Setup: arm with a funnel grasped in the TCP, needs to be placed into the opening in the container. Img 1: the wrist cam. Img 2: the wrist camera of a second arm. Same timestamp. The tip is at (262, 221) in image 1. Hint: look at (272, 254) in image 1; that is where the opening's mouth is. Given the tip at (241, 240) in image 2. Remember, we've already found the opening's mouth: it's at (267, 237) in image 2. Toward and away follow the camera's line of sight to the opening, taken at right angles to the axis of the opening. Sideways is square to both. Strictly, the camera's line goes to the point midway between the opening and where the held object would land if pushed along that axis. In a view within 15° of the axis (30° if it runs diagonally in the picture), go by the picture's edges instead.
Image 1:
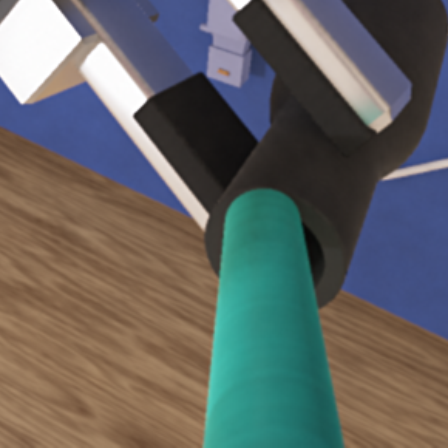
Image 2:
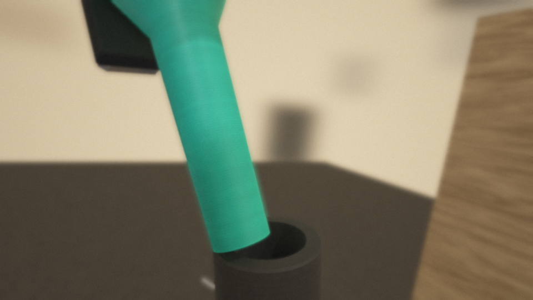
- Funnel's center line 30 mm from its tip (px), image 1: (270, 383)
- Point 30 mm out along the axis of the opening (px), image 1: (192, 414)
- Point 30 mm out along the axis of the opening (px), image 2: (263, 89)
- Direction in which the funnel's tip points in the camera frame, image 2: [0.28, 0.96, -0.08]
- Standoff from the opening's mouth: 2.4 mm
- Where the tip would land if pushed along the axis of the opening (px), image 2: (242, 252)
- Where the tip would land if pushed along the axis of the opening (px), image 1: (268, 212)
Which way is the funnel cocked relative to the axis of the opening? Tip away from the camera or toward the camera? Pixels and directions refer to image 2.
Toward
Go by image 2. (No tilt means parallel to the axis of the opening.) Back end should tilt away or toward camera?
toward
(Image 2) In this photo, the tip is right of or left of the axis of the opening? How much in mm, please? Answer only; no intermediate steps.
Left, 5.0 mm
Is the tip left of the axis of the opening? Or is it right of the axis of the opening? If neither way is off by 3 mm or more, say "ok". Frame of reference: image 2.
Left
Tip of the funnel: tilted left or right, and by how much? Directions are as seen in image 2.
Right by 14°
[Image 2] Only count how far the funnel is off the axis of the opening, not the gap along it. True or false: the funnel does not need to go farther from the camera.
False
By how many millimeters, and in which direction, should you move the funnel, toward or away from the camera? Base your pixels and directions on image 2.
5.3 mm away from the camera
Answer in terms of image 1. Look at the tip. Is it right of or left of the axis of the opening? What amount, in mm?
Left, 3.5 mm
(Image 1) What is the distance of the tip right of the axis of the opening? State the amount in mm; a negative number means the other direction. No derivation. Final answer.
-3.5
